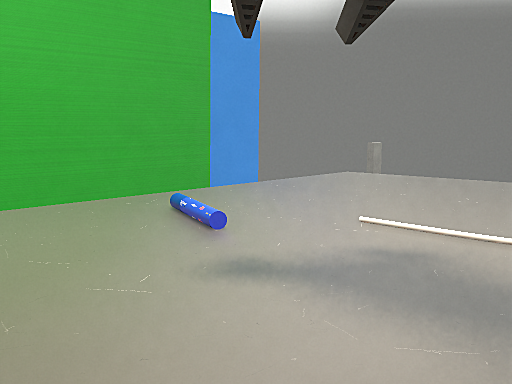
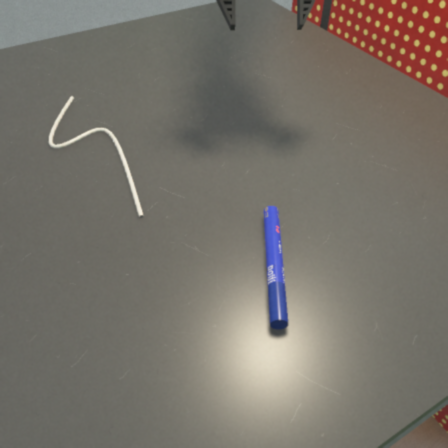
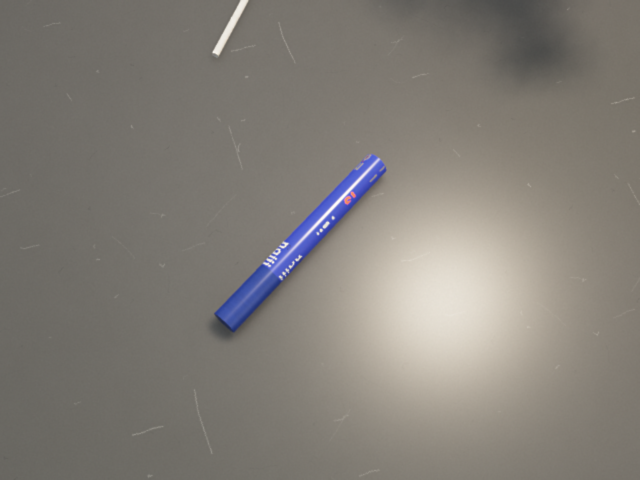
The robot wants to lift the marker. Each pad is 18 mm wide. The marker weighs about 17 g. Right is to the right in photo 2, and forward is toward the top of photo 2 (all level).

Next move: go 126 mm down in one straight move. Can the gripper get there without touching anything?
Yes.
